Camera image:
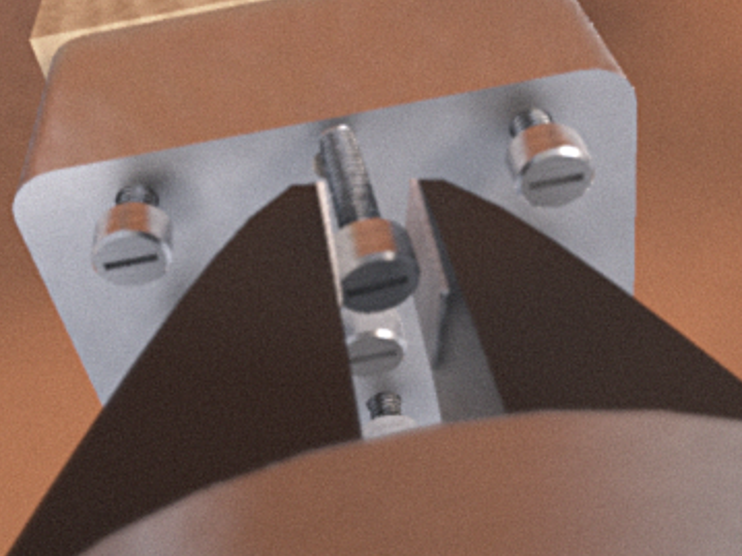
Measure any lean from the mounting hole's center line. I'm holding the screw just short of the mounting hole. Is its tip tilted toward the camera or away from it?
Toward the camera.
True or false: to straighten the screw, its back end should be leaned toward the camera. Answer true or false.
true
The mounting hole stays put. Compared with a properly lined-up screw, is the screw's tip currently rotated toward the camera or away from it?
The tip is rotated 3.1° toward the camera.
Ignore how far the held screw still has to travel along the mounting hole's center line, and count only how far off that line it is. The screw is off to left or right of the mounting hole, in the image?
Right
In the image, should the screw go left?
Yes
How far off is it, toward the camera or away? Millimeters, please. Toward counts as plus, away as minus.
+6.2 mm
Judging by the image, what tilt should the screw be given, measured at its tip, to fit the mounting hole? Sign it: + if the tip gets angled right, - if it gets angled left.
4.0°
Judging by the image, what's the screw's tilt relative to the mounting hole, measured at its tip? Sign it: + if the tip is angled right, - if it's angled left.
-4.0°
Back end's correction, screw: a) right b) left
b
